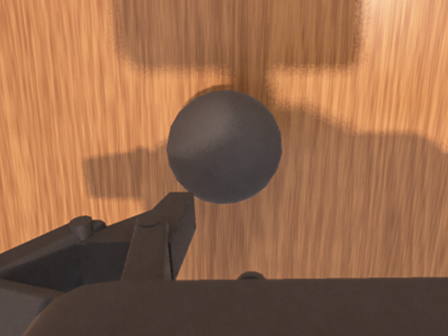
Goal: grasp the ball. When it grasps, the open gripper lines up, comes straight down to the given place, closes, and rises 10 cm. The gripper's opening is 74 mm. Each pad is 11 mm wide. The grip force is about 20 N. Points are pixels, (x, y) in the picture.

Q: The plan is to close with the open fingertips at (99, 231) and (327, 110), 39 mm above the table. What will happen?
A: The fingers miss it, and close on air.
